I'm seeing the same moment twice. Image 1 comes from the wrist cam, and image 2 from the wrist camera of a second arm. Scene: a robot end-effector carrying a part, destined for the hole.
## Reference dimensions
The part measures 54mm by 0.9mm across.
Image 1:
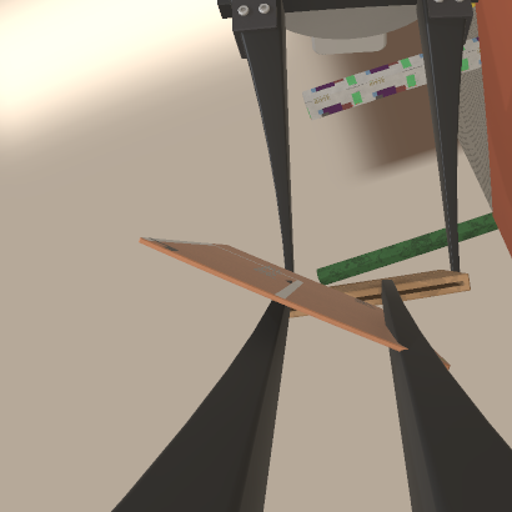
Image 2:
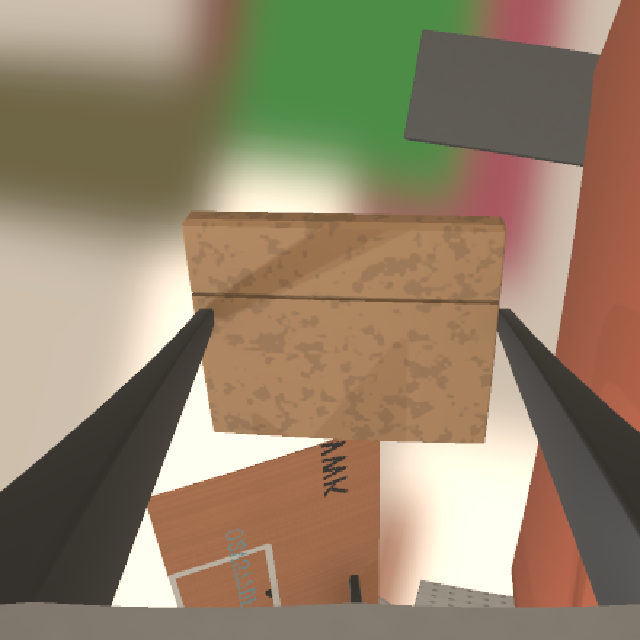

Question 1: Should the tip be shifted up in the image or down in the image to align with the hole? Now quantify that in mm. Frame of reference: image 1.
down, 4.6 mm
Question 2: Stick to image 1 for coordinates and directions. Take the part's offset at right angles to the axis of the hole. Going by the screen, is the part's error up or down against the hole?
The error is up on the screen.
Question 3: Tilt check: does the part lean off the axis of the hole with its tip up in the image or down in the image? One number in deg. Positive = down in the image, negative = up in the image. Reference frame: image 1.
0
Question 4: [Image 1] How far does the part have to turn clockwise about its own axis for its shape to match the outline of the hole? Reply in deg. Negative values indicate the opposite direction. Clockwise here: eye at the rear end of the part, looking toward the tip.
-31
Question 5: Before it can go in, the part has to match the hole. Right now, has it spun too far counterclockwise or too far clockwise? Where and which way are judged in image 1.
clockwise
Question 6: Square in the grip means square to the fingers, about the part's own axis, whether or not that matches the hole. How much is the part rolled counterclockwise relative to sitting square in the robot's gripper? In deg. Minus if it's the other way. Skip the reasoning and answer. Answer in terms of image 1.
-23
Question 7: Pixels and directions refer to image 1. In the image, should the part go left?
No
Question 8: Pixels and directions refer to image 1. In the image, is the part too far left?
Yes
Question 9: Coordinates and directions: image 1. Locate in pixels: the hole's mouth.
(373,297)
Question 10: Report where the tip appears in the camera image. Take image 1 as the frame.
(312,281)
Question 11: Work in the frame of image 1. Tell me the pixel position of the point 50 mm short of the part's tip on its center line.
(303,292)
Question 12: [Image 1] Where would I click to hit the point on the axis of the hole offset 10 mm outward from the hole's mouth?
(375,299)
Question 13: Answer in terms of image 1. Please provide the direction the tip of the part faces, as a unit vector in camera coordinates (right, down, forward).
[0.00, 0.04, 1.00]
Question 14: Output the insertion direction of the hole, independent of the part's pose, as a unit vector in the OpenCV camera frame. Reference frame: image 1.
[0.00, 0.04, 1.00]
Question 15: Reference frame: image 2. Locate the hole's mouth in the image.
(348,432)
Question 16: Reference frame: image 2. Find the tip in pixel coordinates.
(266,462)
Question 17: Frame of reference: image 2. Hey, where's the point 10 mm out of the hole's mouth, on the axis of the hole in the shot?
(349,465)
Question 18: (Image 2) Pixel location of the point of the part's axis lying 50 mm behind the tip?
(284,596)
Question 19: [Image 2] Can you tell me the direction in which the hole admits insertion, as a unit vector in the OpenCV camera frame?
[-0.02, -0.88, -0.48]
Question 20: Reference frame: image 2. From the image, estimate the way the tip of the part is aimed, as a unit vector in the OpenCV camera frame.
[-0.02, -0.88, -0.47]
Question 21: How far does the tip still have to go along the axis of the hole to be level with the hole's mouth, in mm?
3.2 mm
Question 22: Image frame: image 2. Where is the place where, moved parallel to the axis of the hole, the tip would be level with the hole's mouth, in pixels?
(264,451)
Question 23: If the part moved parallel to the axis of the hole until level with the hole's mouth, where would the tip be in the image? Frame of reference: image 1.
(312,281)
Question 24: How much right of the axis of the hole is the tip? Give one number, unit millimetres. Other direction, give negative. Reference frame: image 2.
-18.0
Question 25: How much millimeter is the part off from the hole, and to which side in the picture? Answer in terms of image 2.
18.0 mm to the left
